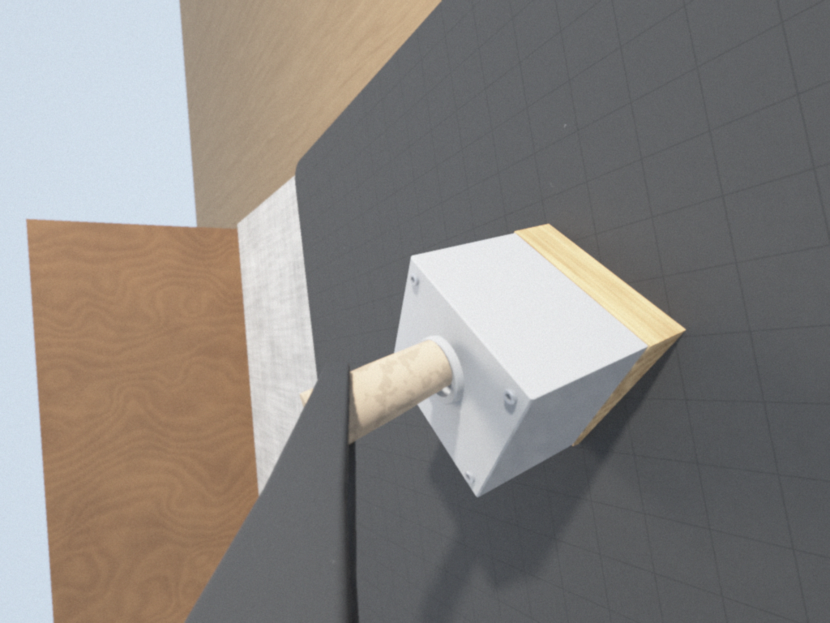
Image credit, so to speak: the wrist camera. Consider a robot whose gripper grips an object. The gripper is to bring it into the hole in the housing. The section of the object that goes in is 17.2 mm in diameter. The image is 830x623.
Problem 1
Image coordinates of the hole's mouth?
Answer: (435, 371)
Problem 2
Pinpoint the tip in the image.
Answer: (437, 362)
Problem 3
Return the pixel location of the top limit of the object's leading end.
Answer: (427, 340)
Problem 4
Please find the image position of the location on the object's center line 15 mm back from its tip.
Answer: (395, 384)
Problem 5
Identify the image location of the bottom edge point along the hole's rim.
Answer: (445, 397)
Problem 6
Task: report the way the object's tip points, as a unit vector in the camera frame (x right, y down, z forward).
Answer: [0.85, -0.36, 0.37]
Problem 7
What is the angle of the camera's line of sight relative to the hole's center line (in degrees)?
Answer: 63
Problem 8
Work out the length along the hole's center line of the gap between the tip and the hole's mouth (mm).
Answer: 3
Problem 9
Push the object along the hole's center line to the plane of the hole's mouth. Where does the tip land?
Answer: (445, 359)
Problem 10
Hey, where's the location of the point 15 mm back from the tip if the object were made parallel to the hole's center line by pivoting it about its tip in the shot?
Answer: (394, 378)
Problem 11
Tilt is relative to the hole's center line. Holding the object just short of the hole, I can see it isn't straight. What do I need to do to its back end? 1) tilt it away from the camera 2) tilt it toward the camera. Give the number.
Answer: 2
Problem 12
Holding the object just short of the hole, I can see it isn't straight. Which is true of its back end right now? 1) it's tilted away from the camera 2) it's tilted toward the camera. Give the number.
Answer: 1
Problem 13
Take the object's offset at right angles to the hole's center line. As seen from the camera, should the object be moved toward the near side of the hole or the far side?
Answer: far
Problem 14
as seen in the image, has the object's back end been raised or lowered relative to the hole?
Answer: it's been lowered.
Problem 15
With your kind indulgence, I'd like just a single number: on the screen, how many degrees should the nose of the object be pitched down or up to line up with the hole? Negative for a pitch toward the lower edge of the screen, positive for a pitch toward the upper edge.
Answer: -6°
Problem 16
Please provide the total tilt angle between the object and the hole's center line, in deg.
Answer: 8
